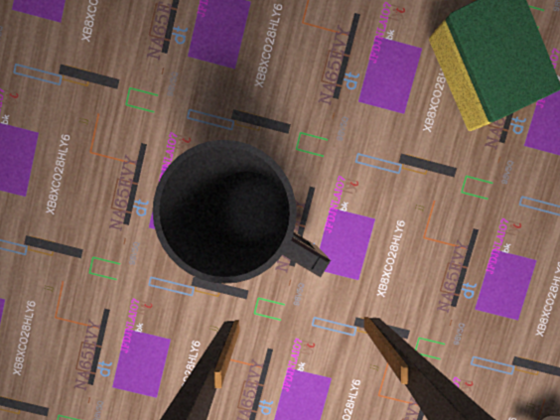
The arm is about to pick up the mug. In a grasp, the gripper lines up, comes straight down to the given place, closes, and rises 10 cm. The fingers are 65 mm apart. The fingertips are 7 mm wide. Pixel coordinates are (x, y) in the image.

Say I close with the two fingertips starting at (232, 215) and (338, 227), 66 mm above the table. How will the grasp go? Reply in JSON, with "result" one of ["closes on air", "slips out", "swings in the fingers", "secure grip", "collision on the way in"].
{"result": "secure grip"}
